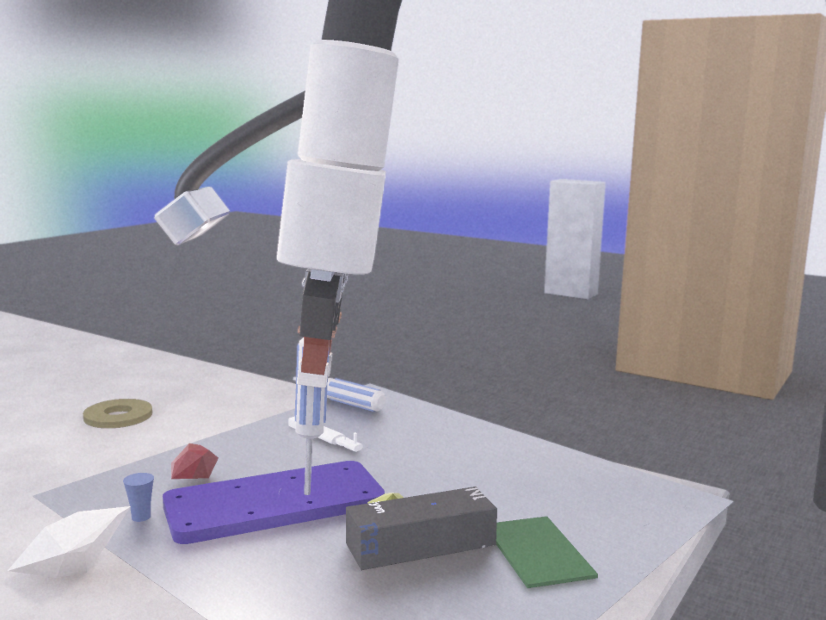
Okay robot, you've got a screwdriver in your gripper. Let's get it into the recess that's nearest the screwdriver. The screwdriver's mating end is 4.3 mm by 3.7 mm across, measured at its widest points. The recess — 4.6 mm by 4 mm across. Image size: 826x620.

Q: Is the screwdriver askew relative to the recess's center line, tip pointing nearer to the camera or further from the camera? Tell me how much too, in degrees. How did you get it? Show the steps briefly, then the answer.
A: If it were straight, the screwdriver would be seen about 64° from end-on
It's seen about 70° from end-on
Its rear end leans 70 - 64 = 6° further from the camera, so its tip points nearer to the camera
Answer: nearer, 6 degrees
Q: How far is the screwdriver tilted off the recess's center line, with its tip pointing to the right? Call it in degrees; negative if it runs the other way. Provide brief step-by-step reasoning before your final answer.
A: Tip at (307, 494)
50 mm back along its center line: (310, 421)
If it were straight, that would be at (305, 424)
The difference has a component of 4.4 px to the right
At about 1.53 px/mm, that's 4.4 / 1.53 = 2.9 mm
Its rear end leans asin(2.9 / 50) = 3° that way, so its tip points to the left
Answer: -3
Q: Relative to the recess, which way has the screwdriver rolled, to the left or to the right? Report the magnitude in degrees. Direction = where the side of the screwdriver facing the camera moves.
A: Unclear from this view: somewhere between 44 degrees left and 27 degrees right. A closer look or another angle would help.
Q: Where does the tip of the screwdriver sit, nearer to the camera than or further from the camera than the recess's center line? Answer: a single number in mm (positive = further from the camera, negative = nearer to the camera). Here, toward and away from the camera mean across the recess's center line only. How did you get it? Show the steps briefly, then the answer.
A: Tip at (307, 494), recess at (309, 501)
Gap along the axis ≈ 8.7 mm
Pushed straight in, it lands at (307, 506)
Its miss has a component of 4.1 px nearer to the camera
Scale that way ≈ 0.69 px/mm
Offset = 4.1 / 0.69 = 5.9 mm
Answer: -5.9
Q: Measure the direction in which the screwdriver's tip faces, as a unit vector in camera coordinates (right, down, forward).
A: [-0.06, 0.99, 0.13]
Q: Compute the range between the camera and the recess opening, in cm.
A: 58.7 cm
